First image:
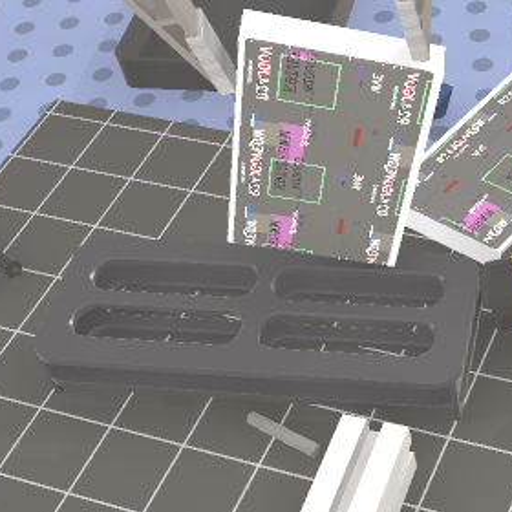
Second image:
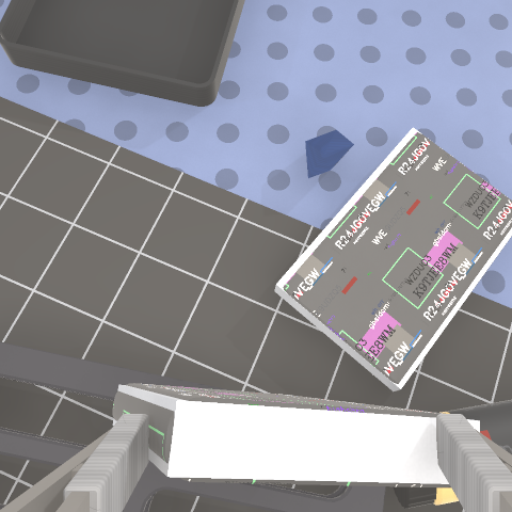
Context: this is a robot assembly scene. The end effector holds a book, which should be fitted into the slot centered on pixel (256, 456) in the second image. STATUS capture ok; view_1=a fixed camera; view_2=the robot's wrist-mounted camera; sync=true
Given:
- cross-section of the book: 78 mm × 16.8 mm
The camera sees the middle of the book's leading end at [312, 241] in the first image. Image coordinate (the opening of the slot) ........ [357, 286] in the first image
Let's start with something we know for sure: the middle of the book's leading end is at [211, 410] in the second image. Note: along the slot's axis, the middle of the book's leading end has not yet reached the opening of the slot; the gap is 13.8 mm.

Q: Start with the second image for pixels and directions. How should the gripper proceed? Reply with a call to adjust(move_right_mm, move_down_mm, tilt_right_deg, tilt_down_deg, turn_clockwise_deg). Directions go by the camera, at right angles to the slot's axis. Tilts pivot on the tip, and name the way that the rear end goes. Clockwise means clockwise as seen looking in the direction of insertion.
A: adjust(19.4, 17.6, -17, -6, 8)

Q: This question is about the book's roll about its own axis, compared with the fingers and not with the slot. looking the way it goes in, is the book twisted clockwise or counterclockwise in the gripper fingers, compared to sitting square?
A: clockwise

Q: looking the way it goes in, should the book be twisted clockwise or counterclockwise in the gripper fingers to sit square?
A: counterclockwise
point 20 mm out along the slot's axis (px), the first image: [350, 255]
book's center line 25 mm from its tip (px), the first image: [317, 206]
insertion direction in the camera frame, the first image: [0.07, 0.58, 0.81]
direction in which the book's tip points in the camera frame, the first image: [-0.22, 0.49, 0.84]
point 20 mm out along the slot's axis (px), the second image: [258, 458]
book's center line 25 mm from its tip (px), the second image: [227, 415]
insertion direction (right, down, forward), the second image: [-0.08, 0.37, 0.93]
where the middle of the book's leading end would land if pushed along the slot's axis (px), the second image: [212, 412]
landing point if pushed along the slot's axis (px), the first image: [317, 262]
